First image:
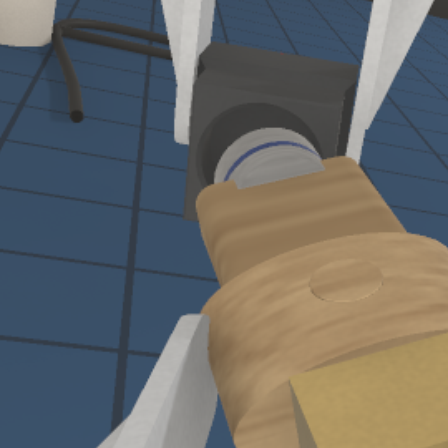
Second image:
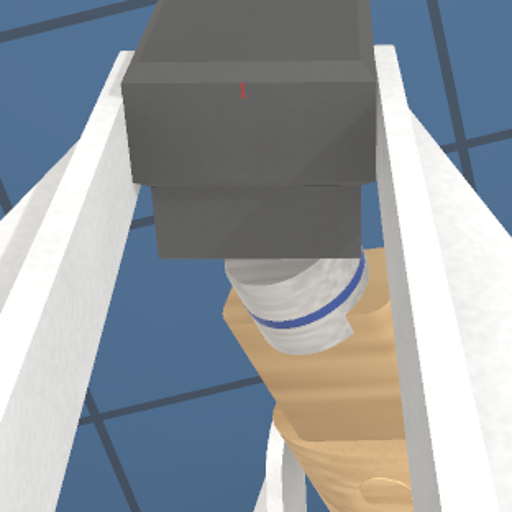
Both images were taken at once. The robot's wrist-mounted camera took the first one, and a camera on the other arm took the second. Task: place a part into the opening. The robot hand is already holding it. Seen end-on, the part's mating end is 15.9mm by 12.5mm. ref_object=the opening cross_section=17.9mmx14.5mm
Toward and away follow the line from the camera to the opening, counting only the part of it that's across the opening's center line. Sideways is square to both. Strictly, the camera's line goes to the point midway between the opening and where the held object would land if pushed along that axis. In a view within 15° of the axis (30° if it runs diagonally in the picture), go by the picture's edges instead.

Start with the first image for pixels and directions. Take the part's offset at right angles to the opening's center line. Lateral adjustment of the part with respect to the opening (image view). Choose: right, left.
Left
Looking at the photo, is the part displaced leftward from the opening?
No
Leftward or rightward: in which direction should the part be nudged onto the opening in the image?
Leftward
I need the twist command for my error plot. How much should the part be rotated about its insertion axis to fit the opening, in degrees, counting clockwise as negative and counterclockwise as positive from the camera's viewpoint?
-15°
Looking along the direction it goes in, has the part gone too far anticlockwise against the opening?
Yes
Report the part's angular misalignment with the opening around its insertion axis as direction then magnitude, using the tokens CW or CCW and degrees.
CCW 15
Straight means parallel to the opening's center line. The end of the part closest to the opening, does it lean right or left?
It leans left.
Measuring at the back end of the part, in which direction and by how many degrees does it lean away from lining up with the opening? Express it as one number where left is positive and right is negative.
-22°
